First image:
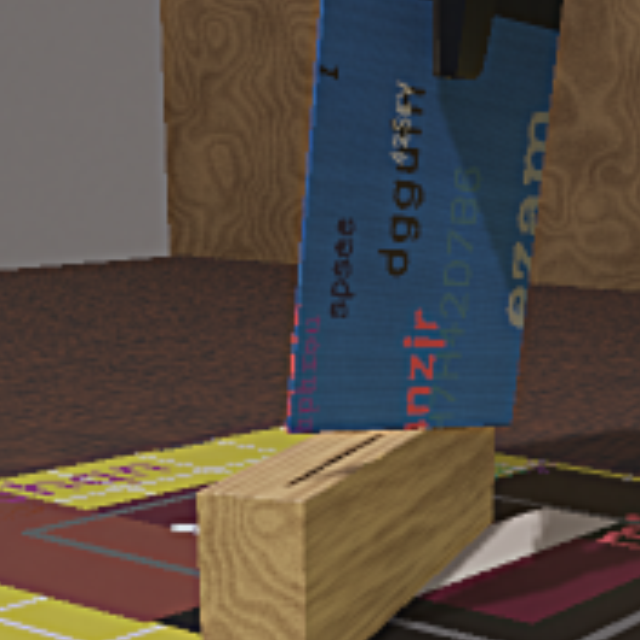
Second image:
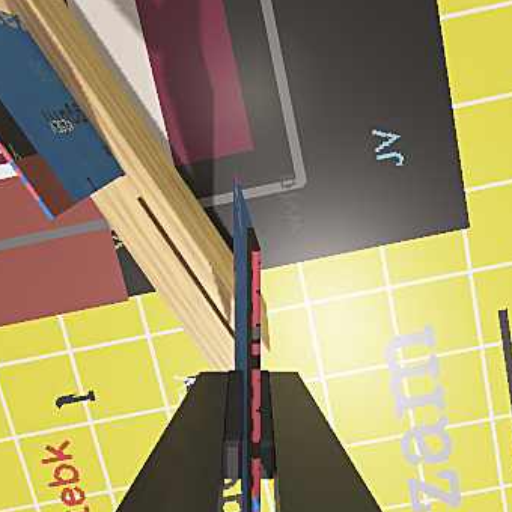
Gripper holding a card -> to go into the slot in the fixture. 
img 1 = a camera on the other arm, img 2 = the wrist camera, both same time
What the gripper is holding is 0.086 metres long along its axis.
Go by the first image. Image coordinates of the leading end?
(406, 429)
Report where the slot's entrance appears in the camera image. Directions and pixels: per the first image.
(339, 456)
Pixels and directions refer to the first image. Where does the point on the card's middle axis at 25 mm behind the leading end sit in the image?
(420, 294)
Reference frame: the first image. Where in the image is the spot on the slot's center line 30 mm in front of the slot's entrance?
(339, 298)
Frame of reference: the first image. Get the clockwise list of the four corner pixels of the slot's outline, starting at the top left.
(284, 484), (378, 433), (385, 433), (292, 485)
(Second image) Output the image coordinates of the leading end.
(235, 265)
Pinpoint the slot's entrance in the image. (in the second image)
(188, 270)
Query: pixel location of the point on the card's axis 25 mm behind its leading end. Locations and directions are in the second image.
(238, 295)
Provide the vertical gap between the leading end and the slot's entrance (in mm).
7
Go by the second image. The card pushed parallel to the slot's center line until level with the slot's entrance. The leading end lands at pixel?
(235, 257)
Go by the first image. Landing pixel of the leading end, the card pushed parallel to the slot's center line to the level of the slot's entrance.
(405, 467)
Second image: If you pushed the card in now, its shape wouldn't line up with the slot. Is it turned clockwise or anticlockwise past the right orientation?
It's turned clockwise past it.
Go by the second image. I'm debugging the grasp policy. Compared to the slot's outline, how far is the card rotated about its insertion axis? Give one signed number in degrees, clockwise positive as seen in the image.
32.5°
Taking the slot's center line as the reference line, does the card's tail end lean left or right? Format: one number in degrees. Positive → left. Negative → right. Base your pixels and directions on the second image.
-2.2
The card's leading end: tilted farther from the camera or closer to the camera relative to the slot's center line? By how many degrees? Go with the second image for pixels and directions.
4.7° farther
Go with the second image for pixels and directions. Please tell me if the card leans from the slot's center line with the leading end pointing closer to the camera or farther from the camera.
Farther
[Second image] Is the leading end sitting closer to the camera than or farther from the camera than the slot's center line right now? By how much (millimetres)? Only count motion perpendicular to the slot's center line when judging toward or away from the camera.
7 mm closer
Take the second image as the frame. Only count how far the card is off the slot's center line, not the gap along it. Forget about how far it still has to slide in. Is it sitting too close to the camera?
Yes
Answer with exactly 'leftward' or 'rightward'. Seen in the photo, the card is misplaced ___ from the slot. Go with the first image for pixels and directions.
rightward
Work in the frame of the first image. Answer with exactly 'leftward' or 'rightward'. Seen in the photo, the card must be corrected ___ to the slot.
leftward
